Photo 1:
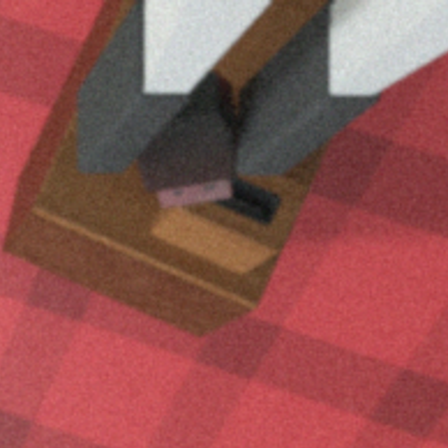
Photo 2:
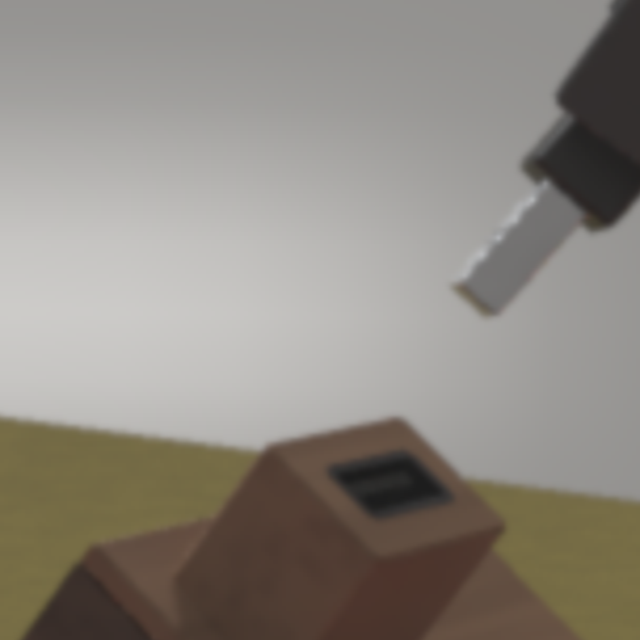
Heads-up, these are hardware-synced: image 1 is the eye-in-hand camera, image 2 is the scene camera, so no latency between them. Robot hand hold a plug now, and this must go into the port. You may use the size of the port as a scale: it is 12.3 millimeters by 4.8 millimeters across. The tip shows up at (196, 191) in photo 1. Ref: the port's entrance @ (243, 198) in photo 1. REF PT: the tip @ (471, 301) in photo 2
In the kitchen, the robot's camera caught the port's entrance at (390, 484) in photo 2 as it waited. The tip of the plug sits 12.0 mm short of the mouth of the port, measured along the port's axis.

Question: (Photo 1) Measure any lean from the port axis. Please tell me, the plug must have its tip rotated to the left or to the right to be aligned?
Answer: To the left.
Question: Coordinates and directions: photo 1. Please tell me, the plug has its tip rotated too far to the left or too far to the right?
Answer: Too far to the right.
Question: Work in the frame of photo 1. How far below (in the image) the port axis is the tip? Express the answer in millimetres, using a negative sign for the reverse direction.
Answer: 2.9
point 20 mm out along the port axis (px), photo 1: (294, 159)
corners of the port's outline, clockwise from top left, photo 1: (220, 174), (276, 199), (267, 221), (210, 196)
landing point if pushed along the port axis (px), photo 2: (397, 402)
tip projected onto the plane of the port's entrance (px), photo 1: (171, 212)
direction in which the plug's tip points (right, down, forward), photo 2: [-0.66, 0.75, -0.06]
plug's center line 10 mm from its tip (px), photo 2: (547, 216)
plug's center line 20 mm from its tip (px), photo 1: (186, 141)
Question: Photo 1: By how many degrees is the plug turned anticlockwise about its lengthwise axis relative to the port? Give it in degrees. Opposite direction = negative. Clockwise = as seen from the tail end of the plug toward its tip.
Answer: 23.2
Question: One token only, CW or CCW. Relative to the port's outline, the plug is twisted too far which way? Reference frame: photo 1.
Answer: CCW
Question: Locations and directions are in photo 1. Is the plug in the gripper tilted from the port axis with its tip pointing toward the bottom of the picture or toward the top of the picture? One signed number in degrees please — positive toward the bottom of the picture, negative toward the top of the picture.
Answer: 6.5
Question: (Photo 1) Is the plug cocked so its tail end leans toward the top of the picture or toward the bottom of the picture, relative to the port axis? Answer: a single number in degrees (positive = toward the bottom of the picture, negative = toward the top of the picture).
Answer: -6.5
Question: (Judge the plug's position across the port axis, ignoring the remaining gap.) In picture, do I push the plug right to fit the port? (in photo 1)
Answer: Yes
